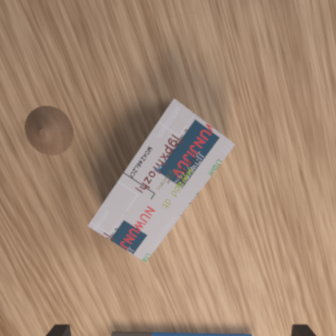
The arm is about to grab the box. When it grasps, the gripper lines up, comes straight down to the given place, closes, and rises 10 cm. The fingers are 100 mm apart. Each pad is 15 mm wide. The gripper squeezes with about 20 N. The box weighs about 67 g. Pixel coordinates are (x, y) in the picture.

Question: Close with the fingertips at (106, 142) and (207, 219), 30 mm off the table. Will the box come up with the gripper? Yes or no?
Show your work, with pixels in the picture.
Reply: Way in: clear.
The fingers overlap it by 13 mm from their tips.
Width at the pads: 54 mm
Once gripped, the pads press on it head-on.
Weight: about 67 g
Center of mass: (160, 180), 1 mm horizontally from the middle of where it's gripped
The pads can hold that.
Answer: Yes
